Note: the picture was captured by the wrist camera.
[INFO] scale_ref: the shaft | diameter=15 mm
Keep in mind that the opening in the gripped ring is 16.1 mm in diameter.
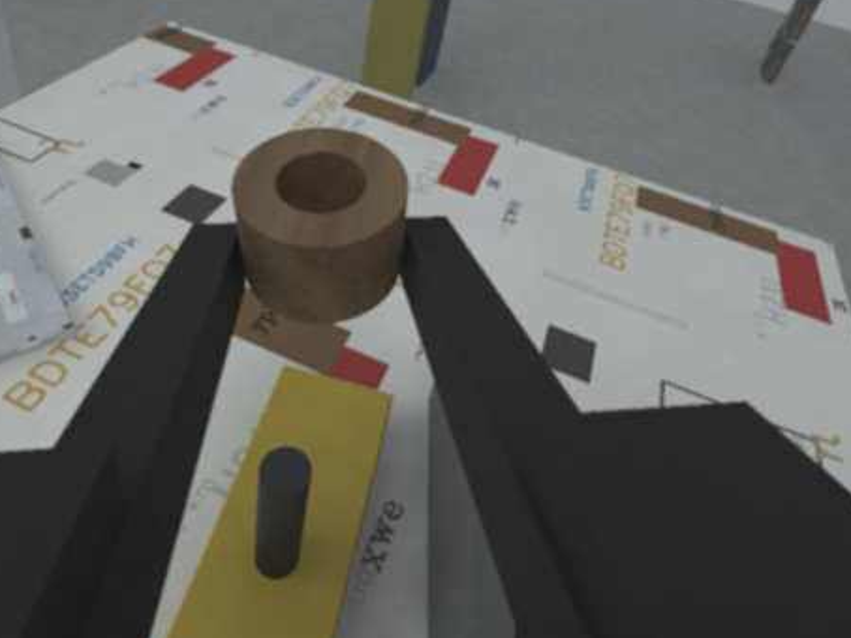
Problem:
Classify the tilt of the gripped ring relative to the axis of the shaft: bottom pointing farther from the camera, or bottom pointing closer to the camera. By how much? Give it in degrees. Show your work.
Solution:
If it were straight, the gripped ring would be seen about 46° from end-on
It's seen about 41° from end-on
Its upper end leans 46 - 41 = 5° closer to the camera, so its bottom points farther from the camera
=> farther, 5°
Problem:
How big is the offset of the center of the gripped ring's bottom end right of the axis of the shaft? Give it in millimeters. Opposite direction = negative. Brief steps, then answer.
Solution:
Bottom at (323, 260), shaft at (285, 470)
Gap along the axis ≈ 83.9 mm
Pushed straight on, it lands at (297, 472)
Its miss has a component of 12.3 px right
Scale that way ≈ 3.58 px/mm
Offset = 12.3 / 3.58 = 3.4 mm
=> 3.4
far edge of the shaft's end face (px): (288, 446)
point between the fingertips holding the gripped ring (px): (323, 250)
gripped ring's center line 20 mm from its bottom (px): (321, 187)
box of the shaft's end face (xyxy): [258, 446, 311, 496]
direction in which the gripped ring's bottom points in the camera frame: [-0.06, 0.71, 0.70]
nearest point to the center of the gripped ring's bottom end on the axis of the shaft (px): (306, 257)
